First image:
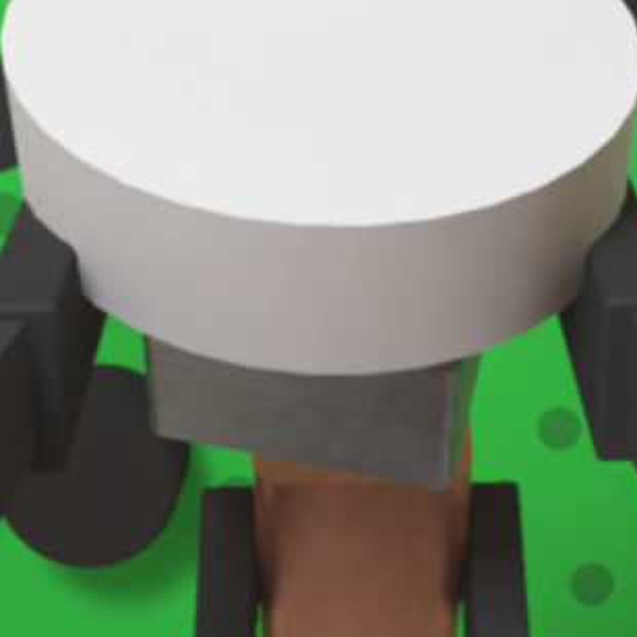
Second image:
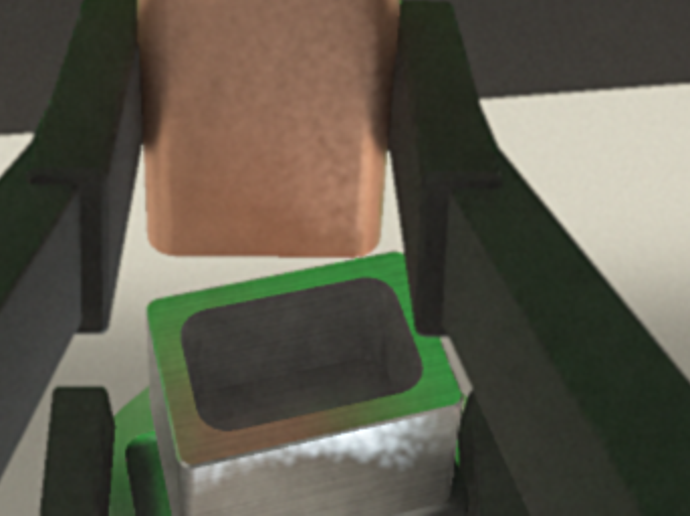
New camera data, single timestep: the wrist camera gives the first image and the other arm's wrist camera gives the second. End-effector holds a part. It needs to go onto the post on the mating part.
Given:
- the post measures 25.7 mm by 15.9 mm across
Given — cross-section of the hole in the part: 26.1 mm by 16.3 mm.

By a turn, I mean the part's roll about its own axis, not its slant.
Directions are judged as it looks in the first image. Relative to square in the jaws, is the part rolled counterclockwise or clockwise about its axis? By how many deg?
clockwise, 14°
